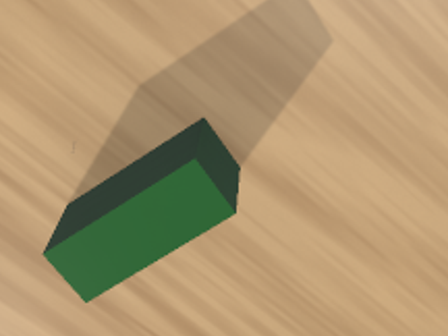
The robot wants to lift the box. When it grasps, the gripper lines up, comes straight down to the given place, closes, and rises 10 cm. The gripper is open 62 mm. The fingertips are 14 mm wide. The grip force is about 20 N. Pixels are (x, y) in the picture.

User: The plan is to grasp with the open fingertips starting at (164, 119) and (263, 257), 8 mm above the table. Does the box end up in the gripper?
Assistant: Yes
